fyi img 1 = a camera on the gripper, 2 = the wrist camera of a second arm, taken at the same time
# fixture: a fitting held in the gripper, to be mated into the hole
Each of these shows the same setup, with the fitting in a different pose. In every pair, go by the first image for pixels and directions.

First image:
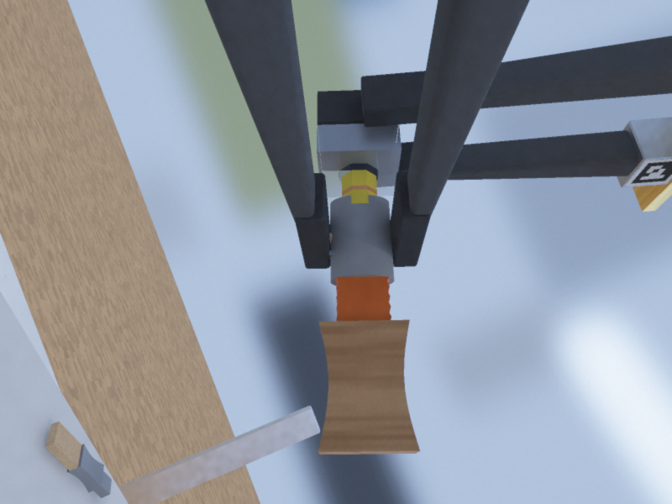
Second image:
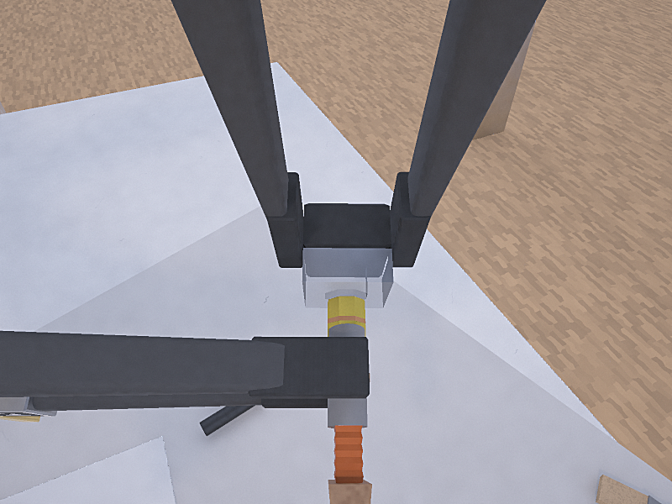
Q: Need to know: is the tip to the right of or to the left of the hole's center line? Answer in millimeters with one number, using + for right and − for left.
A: 0

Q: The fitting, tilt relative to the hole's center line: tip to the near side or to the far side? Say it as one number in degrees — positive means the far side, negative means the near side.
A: 0

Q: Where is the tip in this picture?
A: [358, 179]

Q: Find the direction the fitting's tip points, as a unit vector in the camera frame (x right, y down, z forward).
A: [-0.01, -0.90, 0.44]

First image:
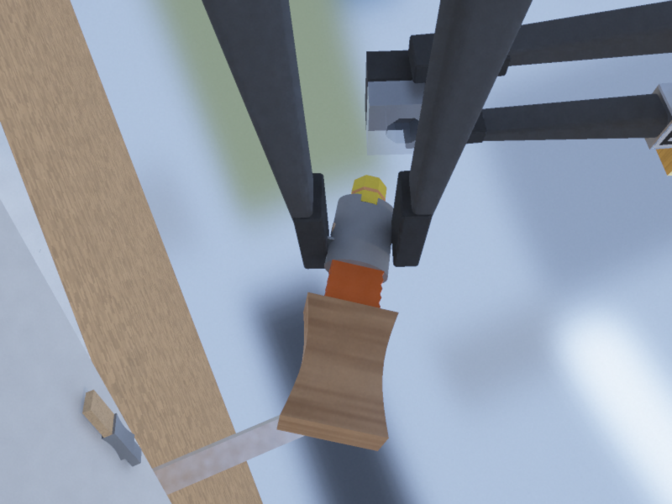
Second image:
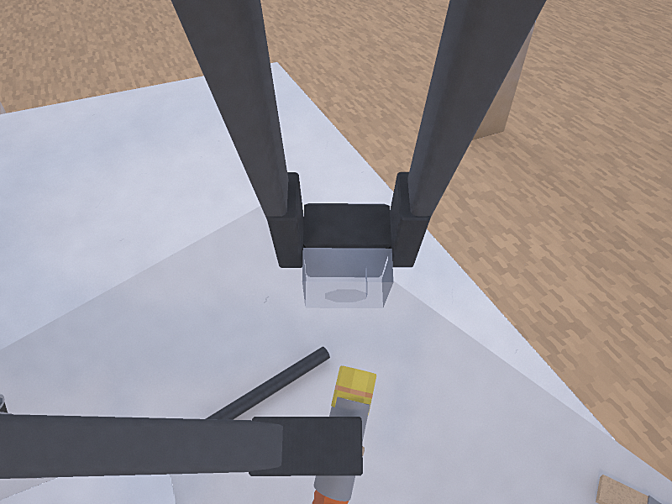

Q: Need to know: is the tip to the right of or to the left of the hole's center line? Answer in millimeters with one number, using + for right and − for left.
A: -13

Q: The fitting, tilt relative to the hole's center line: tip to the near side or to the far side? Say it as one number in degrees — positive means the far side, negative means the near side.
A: 14

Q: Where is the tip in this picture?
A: [369, 187]

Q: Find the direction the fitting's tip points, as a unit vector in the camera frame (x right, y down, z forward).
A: [0.15, -0.77, 0.62]

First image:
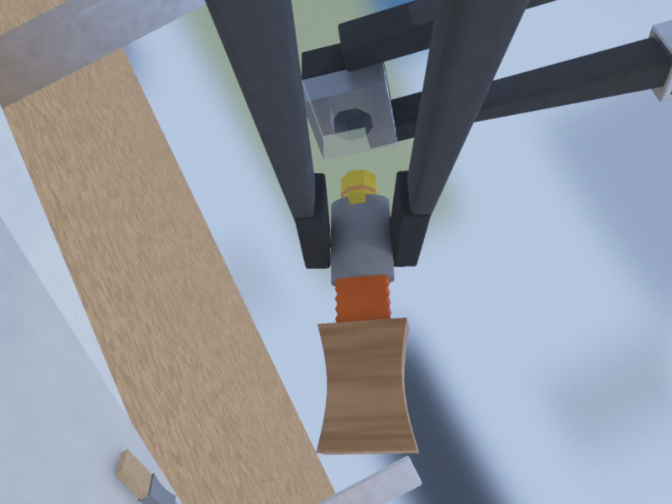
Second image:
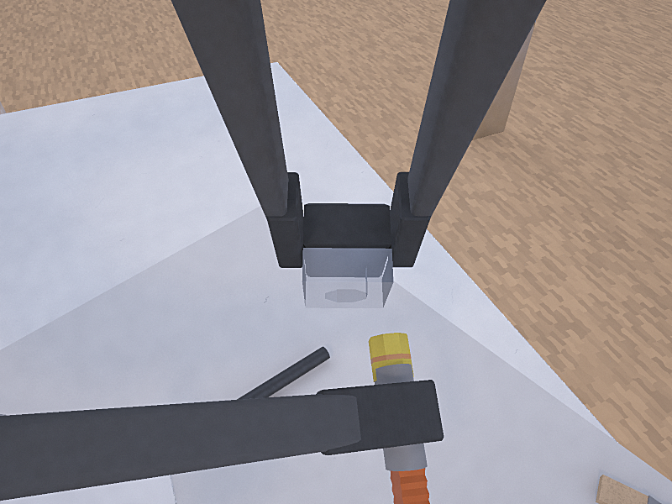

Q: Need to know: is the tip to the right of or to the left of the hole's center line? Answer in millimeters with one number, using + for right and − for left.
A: 1

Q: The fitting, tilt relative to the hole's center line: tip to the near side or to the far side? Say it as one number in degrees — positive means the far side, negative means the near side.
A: -6

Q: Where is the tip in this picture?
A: [358, 179]

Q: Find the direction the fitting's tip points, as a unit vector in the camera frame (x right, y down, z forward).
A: [-0.01, -0.90, 0.44]

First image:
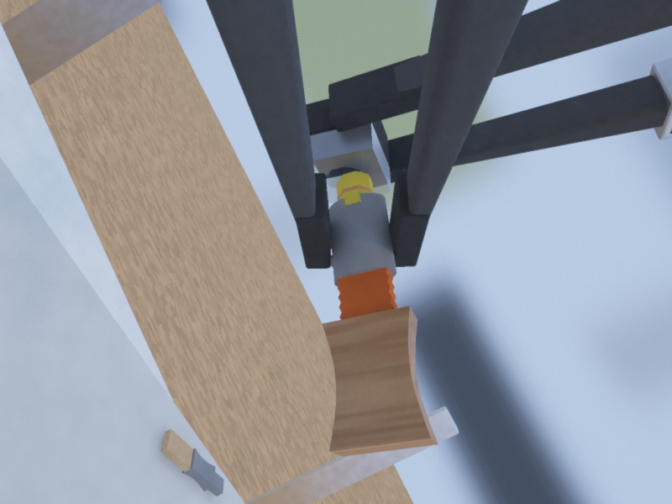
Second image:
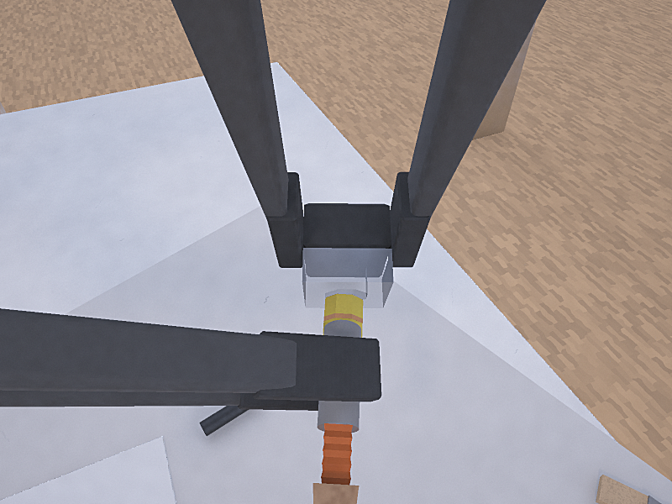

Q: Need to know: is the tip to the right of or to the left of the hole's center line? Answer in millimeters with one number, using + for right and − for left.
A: 3

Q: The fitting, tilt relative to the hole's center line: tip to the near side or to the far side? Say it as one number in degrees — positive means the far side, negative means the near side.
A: 5

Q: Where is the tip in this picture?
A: [354, 182]

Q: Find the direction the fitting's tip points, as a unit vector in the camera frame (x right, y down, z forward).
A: [-0.07, -0.85, 0.52]

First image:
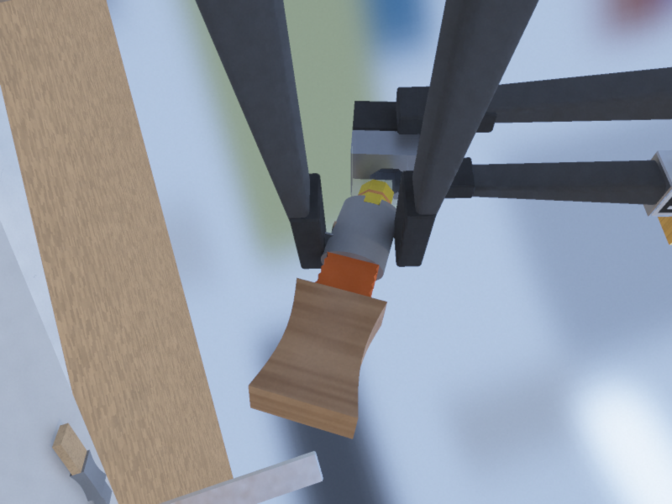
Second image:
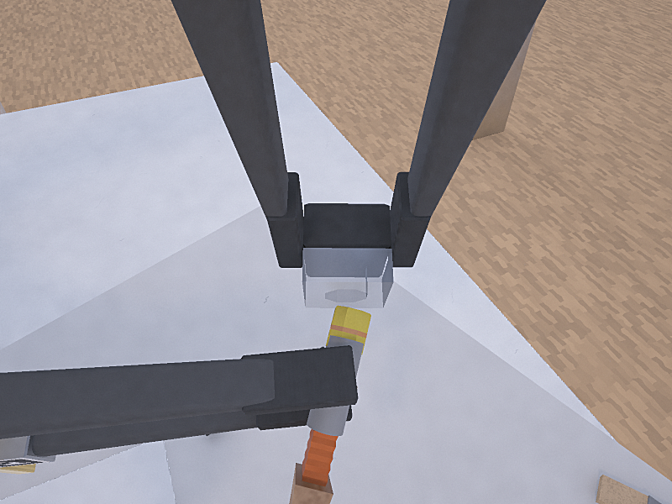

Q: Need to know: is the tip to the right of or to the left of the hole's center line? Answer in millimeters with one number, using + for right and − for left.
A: -4

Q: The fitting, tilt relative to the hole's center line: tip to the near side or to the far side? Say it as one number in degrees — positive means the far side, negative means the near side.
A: 15

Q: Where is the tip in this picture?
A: [377, 193]

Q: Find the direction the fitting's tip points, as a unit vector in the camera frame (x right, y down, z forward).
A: [0.26, -0.67, 0.69]

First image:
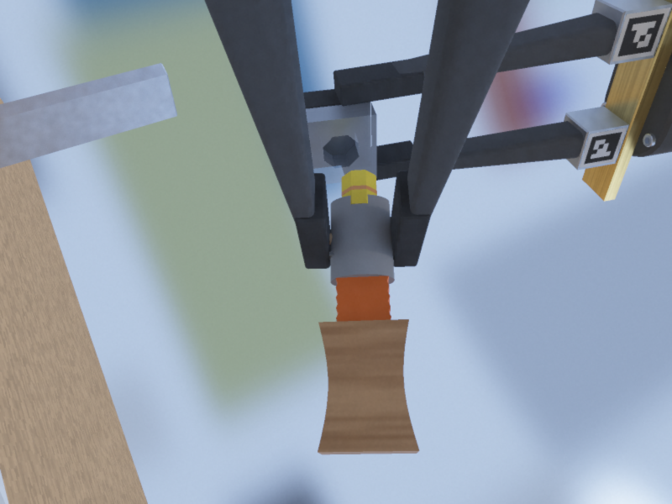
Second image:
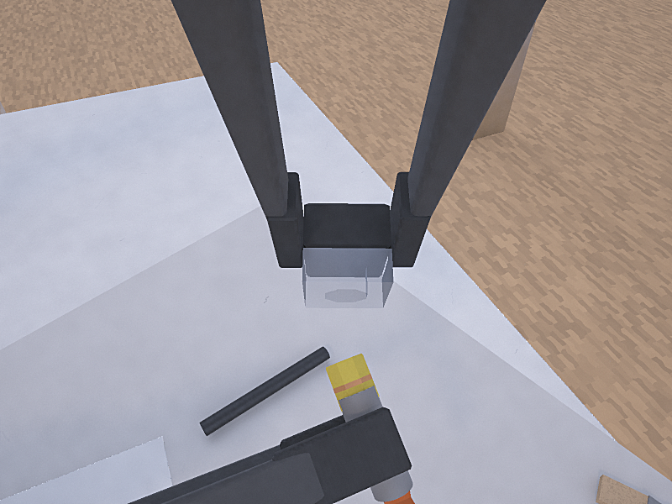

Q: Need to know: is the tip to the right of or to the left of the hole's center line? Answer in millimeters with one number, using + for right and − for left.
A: 3

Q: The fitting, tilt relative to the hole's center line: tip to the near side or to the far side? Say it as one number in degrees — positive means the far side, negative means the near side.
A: -20

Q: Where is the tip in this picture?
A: [358, 179]

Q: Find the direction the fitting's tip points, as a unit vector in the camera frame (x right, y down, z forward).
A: [-0.01, -0.90, 0.44]
